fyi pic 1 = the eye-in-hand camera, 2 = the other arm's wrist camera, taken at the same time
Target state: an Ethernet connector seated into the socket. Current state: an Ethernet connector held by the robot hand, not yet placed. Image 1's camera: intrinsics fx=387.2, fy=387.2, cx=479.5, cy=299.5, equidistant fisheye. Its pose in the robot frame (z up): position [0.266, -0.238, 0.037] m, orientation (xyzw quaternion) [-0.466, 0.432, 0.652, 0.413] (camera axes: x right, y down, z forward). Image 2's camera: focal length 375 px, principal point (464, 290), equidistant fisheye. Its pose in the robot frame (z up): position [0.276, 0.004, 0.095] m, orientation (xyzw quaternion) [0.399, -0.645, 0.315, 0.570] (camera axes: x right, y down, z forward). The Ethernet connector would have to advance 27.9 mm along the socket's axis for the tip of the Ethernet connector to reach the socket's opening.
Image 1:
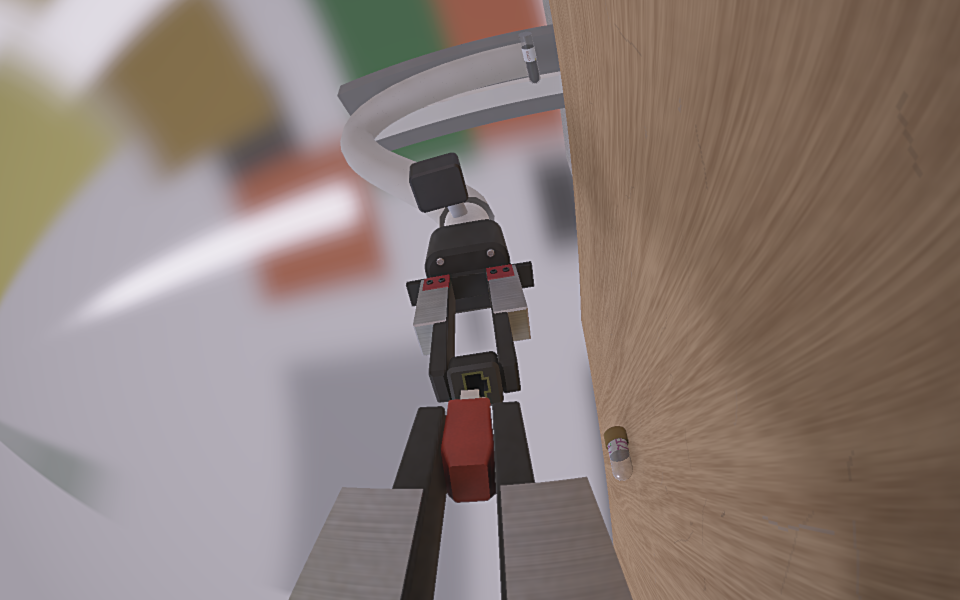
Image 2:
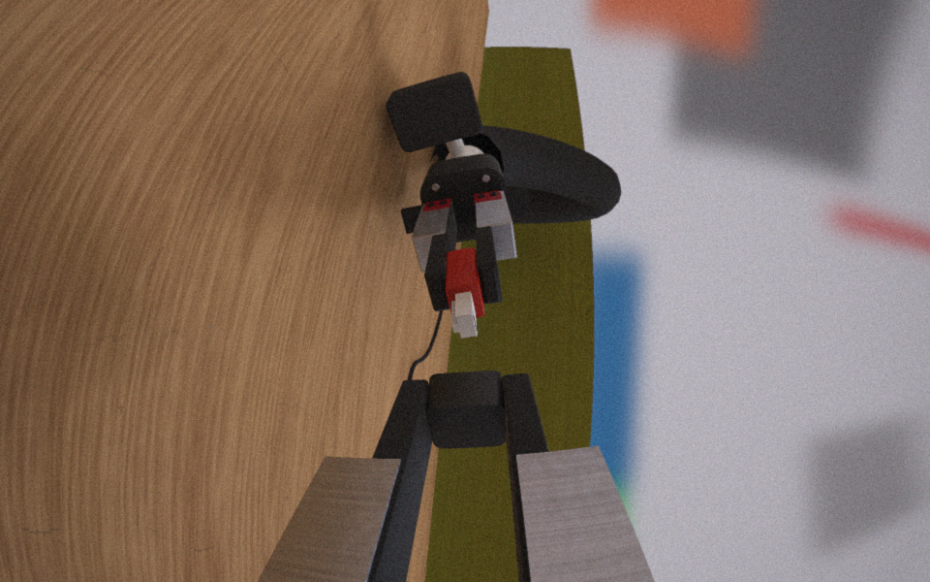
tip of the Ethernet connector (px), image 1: (471, 403)
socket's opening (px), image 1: (474, 386)
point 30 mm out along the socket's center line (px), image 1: (473, 419)
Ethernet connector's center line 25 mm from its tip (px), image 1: (470, 435)
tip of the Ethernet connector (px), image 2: (466, 326)
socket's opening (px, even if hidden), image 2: (468, 389)
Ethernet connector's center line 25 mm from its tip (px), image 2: (464, 289)
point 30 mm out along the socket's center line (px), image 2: (468, 334)
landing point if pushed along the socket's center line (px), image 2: (466, 377)
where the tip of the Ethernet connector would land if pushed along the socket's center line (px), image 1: (472, 375)

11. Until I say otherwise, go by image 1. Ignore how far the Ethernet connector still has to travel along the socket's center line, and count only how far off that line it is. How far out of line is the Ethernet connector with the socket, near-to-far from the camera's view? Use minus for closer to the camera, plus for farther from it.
-5.5 mm

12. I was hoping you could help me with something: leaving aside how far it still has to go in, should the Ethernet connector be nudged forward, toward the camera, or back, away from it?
back

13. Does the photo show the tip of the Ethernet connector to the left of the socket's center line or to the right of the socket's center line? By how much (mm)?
1.1 mm left

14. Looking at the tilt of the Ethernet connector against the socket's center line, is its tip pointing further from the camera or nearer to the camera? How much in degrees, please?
2.9° further

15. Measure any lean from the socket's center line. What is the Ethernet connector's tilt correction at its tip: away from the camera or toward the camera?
The tip needs 2.9° toward the camera.

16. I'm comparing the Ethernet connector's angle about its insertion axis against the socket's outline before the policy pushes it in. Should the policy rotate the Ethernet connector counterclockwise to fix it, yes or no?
Yes.

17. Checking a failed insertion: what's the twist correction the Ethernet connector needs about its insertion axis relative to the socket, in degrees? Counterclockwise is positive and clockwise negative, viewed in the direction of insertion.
5.0°

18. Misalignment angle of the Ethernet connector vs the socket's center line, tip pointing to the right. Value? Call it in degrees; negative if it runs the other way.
-1.0
